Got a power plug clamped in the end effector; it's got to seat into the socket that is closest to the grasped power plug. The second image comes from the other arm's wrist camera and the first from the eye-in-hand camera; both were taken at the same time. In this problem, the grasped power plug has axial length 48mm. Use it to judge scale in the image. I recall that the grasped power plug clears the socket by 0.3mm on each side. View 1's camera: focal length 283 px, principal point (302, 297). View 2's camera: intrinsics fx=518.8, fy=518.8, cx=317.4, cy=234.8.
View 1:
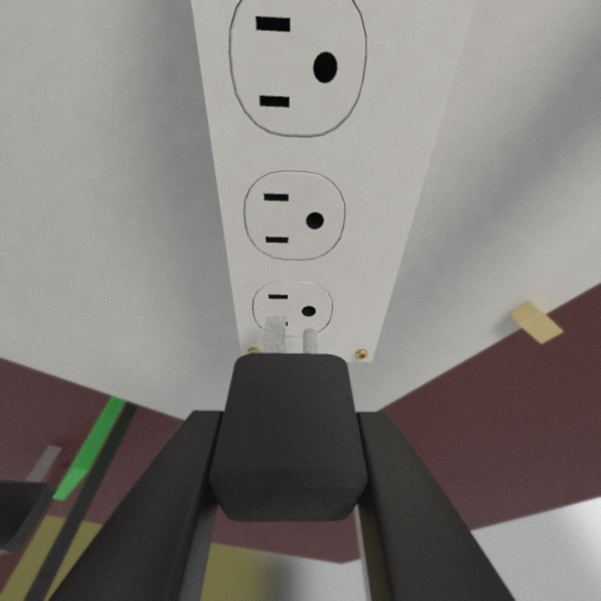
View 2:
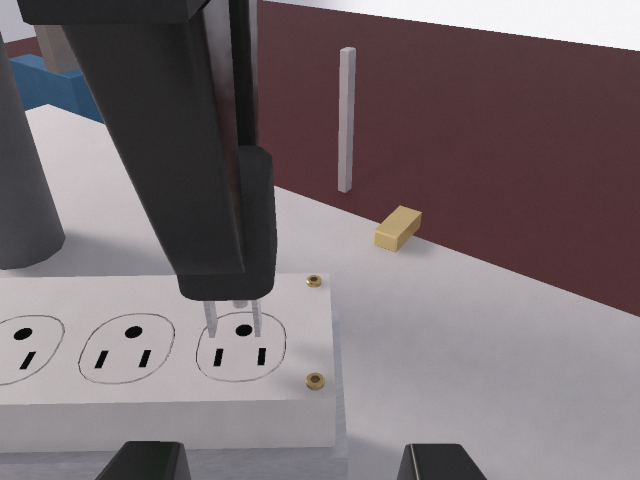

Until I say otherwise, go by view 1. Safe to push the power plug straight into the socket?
Yes. It's lined up and straight, so guide it straight in.
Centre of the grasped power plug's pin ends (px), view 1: (292, 331)
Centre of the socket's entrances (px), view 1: (292, 311)
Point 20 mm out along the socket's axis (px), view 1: (291, 353)
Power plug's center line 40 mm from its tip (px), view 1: (289, 460)
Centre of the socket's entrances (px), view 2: (241, 344)
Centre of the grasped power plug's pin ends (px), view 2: (238, 317)
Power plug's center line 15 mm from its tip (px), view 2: (233, 277)
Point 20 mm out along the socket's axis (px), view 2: (235, 293)
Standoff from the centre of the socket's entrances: 10.7 mm
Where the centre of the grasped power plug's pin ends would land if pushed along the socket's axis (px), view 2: (241, 344)
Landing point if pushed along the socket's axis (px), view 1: (292, 310)
